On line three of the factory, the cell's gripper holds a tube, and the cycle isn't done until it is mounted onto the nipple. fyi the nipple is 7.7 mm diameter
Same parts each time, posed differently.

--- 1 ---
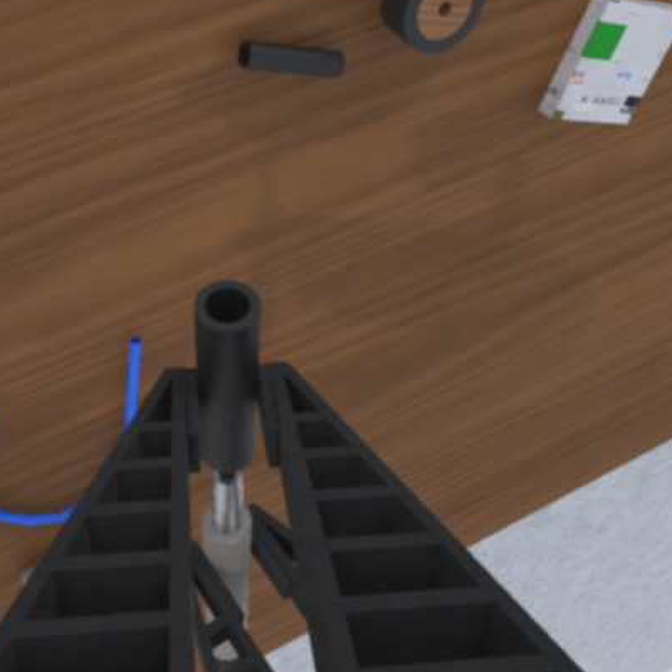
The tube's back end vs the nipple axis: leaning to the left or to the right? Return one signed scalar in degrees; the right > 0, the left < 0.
0

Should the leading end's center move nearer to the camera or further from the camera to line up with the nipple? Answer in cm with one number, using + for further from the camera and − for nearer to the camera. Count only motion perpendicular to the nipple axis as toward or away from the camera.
0.01

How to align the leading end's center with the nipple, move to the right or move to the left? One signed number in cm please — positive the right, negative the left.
0.00
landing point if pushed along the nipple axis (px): (227, 473)

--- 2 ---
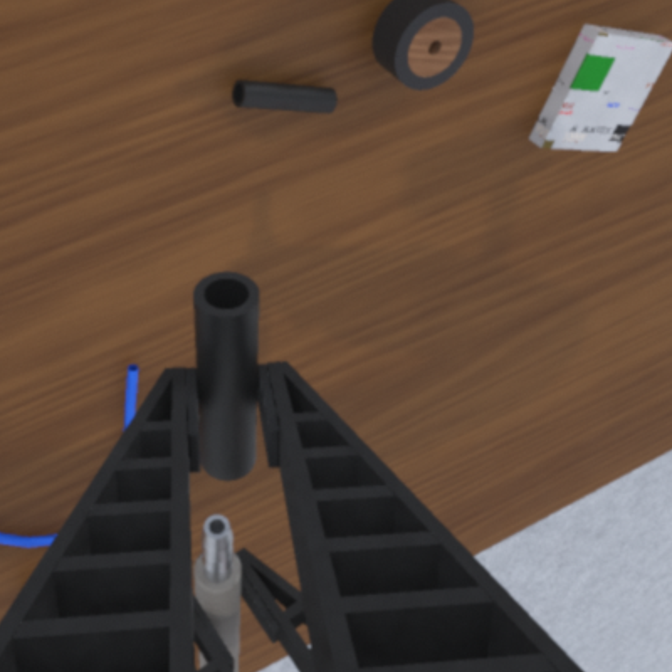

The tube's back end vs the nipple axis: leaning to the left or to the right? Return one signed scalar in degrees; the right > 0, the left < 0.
0

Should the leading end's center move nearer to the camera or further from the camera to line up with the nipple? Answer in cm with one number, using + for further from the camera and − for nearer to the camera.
-0.23

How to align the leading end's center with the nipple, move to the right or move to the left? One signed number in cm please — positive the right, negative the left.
-0.26
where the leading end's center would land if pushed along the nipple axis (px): (227, 517)

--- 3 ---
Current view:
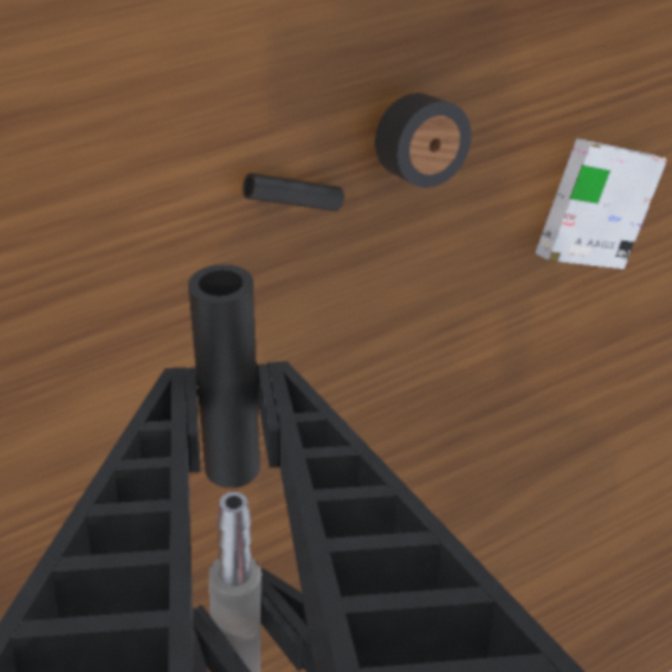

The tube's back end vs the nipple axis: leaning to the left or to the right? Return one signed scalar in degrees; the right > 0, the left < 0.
-2

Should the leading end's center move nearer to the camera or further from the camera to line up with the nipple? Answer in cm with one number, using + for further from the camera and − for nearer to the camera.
0.00

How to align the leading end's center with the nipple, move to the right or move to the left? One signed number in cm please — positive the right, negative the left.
0.01
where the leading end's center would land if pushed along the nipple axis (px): (233, 502)

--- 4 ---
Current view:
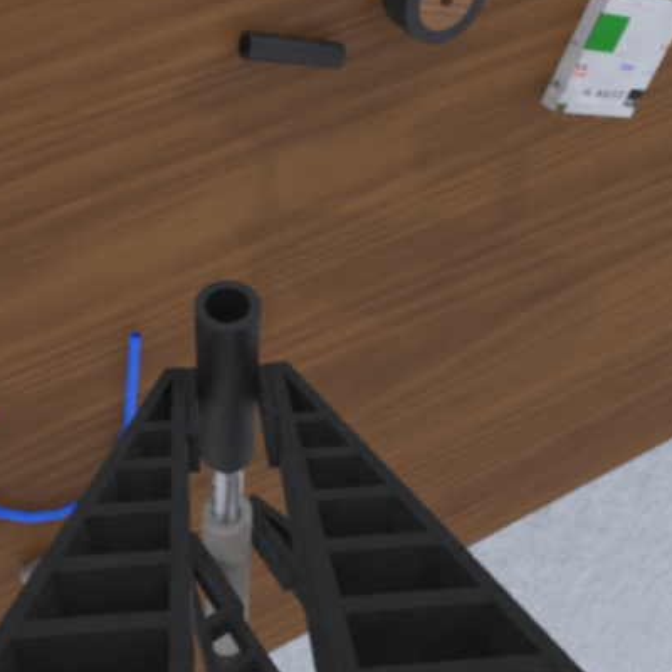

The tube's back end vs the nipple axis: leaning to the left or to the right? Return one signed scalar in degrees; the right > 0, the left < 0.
0

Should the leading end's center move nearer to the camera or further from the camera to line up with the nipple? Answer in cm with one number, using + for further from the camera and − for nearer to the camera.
0.00

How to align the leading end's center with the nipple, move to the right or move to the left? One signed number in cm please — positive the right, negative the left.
0.00
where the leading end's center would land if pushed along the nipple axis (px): (227, 461)

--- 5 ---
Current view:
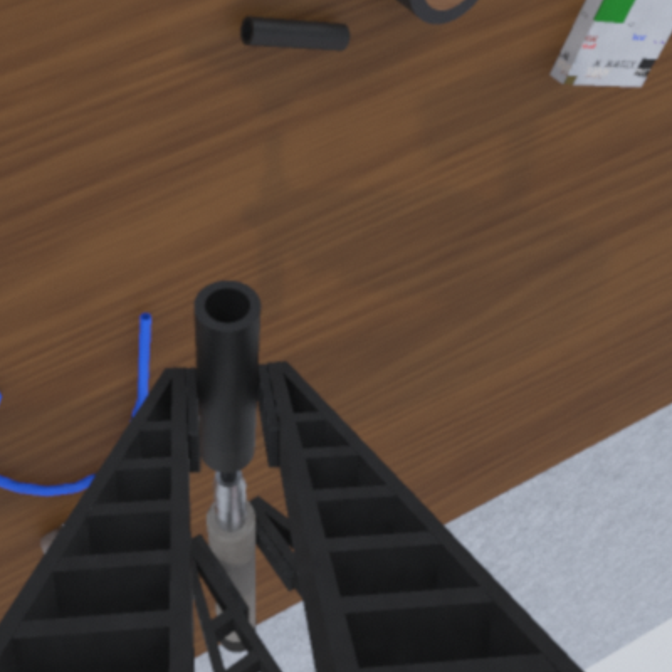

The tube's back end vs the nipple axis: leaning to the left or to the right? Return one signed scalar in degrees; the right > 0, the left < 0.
2

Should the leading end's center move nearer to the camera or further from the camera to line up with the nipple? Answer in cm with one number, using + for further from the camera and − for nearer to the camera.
-0.01

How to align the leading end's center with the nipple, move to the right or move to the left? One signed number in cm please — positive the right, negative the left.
0.00
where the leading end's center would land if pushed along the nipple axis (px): (228, 474)

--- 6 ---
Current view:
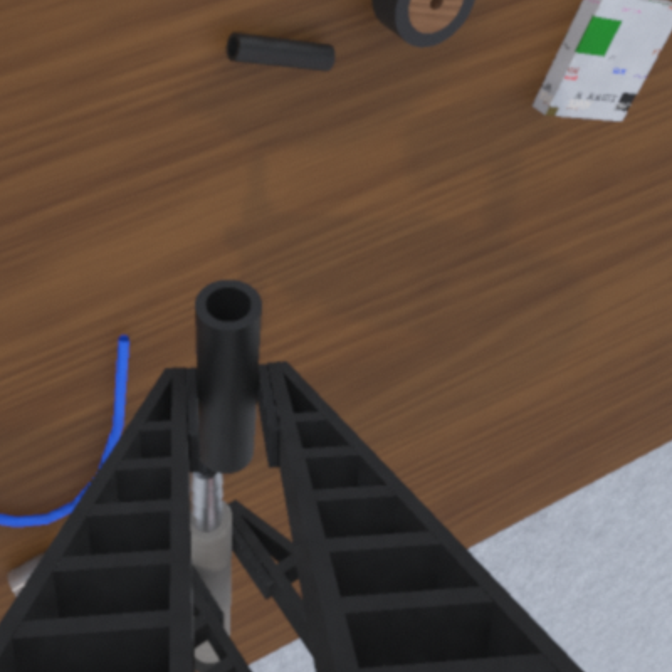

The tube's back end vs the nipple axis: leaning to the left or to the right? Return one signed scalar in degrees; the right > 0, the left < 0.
0

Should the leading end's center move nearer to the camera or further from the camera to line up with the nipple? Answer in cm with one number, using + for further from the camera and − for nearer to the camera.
-0.18

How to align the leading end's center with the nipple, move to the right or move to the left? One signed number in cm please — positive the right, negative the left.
-0.46
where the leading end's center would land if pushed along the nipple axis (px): (226, 459)

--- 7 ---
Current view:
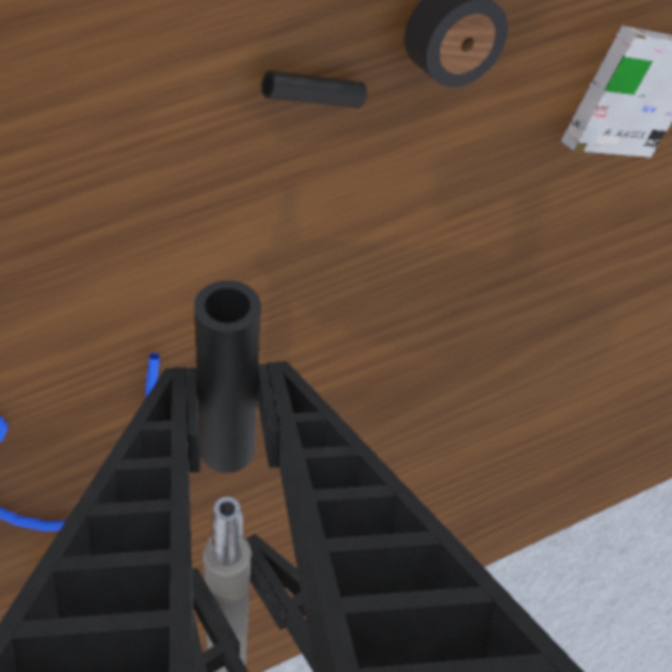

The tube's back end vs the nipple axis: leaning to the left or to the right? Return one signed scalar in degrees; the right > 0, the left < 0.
0

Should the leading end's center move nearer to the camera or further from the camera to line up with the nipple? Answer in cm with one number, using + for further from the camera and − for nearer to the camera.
-0.17

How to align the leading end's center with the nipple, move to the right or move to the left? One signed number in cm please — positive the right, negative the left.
0.00
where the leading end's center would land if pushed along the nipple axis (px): (227, 501)

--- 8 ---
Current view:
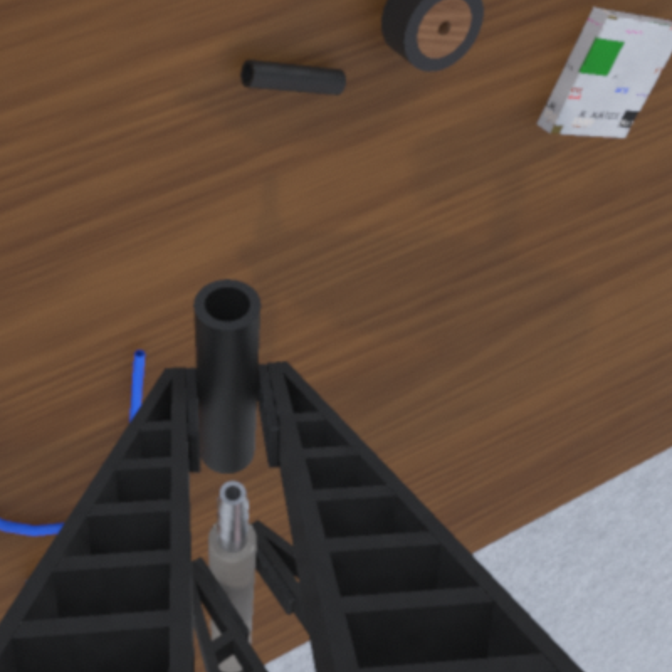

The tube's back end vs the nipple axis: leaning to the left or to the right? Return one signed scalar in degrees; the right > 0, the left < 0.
0

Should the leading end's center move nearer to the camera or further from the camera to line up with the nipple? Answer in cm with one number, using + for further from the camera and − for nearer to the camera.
-0.02

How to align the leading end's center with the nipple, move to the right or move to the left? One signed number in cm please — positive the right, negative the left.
0.13
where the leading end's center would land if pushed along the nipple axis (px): (227, 492)
